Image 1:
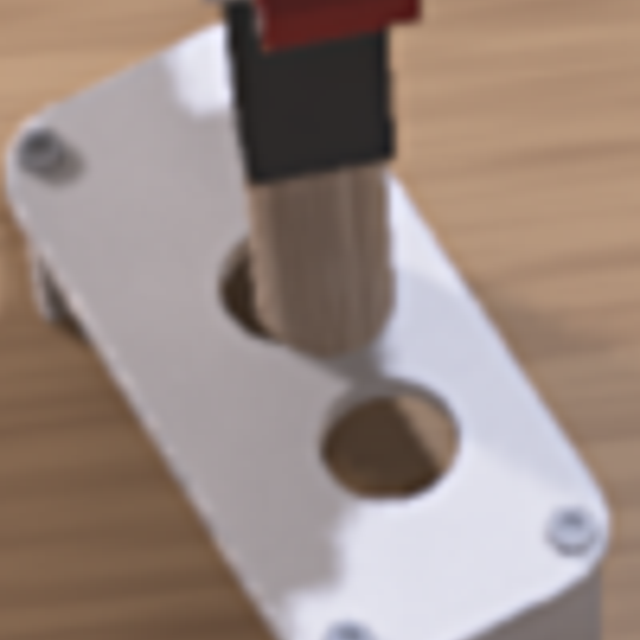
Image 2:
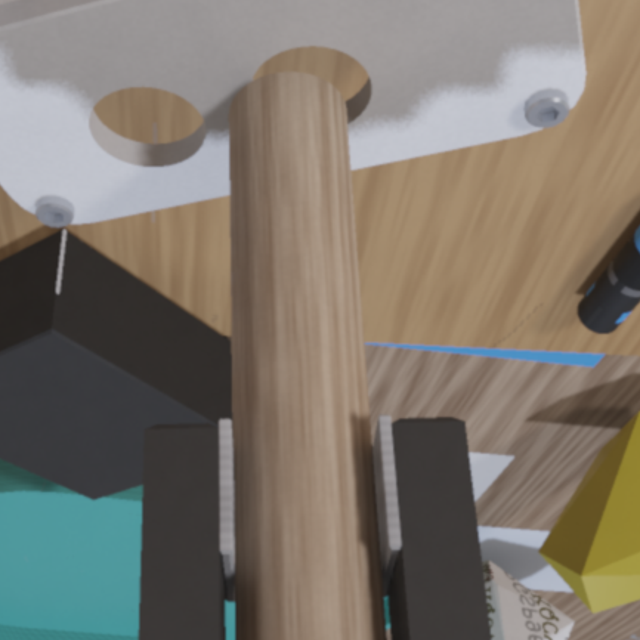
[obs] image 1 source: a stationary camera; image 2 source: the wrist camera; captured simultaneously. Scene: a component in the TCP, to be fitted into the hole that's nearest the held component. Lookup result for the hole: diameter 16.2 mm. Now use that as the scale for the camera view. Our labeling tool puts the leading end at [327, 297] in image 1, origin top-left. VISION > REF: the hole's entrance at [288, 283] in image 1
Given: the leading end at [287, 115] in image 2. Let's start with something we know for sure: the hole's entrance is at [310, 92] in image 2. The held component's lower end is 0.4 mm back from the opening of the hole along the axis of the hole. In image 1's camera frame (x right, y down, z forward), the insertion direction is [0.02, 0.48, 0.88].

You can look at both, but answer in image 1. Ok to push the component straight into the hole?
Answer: Not yet. Swing the component's tail end 2° towards the camera, pivoting on its leading end. Move the component 4 mm left and 3 mm away from the camera. Then push it straight in.
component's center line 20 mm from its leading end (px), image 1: [318, 202]
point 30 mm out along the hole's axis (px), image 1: [276, 147]
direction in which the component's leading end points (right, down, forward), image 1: [0.03, 0.51, 0.86]
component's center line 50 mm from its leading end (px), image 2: [302, 445]
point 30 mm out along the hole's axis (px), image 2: [312, 280]
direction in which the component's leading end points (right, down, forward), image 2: [-0.03, -0.89, 0.46]
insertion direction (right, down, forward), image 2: [0.01, -0.89, 0.45]
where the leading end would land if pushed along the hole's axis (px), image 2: [287, 112]
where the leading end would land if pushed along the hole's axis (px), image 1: [327, 299]

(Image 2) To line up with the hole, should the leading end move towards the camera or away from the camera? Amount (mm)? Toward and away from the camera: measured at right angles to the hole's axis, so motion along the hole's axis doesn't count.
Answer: towards, 4 mm

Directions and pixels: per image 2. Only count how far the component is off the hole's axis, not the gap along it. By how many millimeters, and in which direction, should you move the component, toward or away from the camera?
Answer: 4 mm toward the camera

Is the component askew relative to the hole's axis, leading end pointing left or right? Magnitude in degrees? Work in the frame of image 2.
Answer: left, 2°
